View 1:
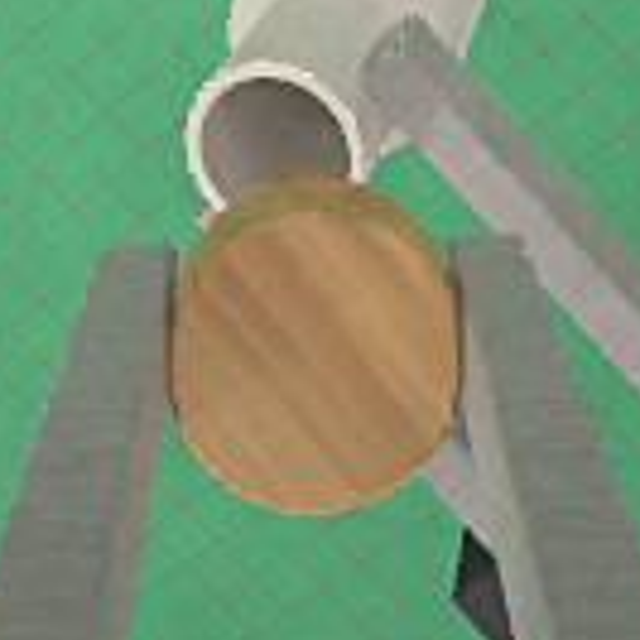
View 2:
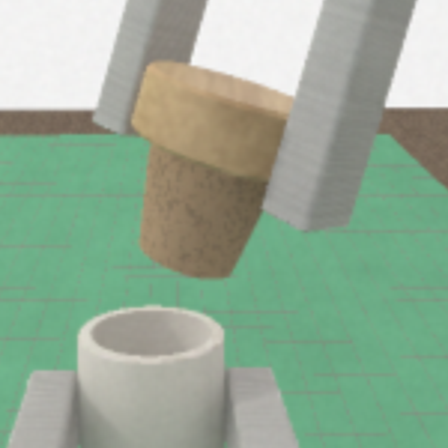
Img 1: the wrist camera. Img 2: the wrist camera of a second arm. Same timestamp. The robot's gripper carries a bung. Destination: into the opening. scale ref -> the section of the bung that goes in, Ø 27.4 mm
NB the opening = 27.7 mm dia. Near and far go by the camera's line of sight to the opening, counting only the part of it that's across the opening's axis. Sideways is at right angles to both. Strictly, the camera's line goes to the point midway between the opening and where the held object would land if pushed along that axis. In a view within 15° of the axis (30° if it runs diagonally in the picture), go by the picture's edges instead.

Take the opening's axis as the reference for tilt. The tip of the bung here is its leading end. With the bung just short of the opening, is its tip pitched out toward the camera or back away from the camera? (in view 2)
Back away from the camera

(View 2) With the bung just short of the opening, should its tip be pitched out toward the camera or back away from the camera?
Out toward the camera

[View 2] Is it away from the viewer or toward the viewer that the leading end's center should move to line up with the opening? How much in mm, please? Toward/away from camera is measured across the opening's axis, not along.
Away, 9.8 mm

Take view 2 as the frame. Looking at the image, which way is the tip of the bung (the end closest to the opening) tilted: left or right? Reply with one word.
left
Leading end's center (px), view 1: (312, 234)
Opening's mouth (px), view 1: (273, 153)
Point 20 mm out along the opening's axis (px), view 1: (236, 213)
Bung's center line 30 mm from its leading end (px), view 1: (314, 333)
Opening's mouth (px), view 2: (151, 331)
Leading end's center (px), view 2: (185, 256)
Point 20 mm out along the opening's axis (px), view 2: (150, 242)
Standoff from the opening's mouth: 19.6 mm
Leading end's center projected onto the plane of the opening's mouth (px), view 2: (186, 348)
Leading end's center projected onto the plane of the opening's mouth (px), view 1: (342, 172)
